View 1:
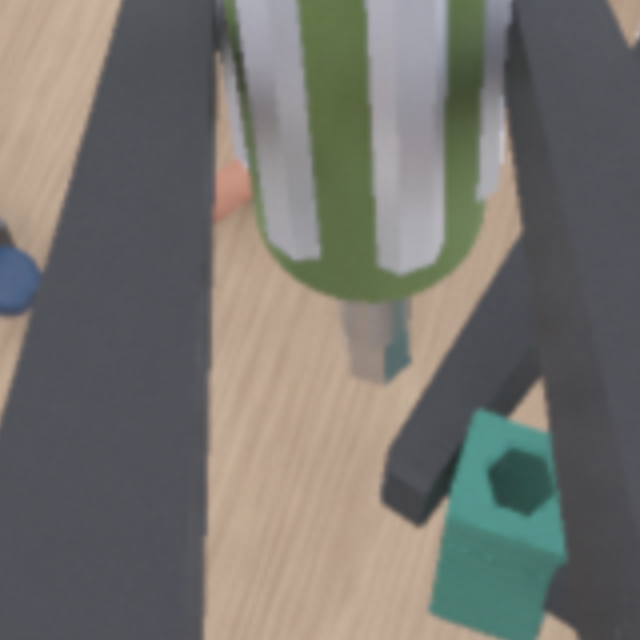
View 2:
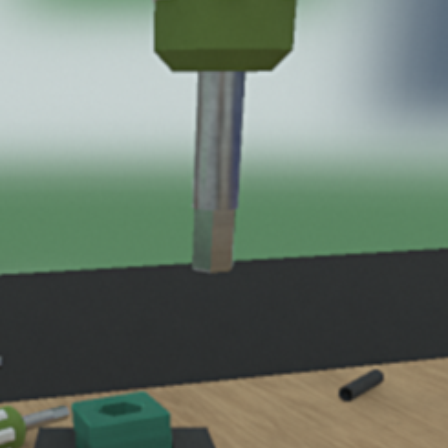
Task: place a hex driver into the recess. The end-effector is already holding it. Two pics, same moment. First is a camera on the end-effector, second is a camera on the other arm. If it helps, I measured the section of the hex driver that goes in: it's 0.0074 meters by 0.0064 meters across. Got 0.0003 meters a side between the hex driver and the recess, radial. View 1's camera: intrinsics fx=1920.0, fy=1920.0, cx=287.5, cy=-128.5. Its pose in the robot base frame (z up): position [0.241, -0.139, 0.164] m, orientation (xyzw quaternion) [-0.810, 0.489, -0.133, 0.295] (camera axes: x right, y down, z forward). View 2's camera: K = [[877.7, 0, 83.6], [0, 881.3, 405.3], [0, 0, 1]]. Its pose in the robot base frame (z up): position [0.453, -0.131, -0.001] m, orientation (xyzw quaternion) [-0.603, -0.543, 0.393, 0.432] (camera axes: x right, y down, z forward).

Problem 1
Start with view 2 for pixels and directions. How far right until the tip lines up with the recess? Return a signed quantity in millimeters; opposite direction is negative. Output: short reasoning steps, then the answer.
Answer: Tip at (212, 268), recess at (119, 406)
Gap along the axis ≈ 21.4 mm
Pushed straight in, it lands at (215, 391)
Its miss has a component of 96.2 px right
Scale that way ≈ 5.84 px/mm
Offset = 96.2 / 5.84 = 16.5 mm
So: -16.5

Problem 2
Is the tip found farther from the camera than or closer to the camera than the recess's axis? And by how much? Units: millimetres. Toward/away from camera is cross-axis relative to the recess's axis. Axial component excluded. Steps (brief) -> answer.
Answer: View 2: tip at (212, 268), recess at (119, 406)
View 1: tip at (376, 356), recess at (521, 479)
Let g be the gap along the axis, d the offset away from view 2's camera, and s the offset to the right in view 2
s ≈ 16.5 mm
In view 2 it looks 21.8 mm out along the axis: 0.94 g + 0.34 d - 0.02 s = 21.8
In view 1 it looks 7.4 mm out along the axis: 0.34 g - 0.88 d + 0.34 s = 7.4
Solving: g = 21.3 mm, d = 6.2 mm
So: 6.2 mm farther

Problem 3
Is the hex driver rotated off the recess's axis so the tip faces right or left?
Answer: Left

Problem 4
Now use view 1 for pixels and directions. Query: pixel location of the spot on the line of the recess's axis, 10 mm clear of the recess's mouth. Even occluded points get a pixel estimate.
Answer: (529, 448)

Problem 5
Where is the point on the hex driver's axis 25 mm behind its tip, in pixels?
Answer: (371, 241)

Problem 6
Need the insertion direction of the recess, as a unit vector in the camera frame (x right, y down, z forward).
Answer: [0.01, 0.59, 0.81]

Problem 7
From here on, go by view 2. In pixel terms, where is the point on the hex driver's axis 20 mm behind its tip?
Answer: (218, 142)

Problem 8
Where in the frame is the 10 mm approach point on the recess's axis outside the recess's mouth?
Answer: (116, 349)

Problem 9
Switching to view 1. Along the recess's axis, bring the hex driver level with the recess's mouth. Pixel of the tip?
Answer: (371, 429)
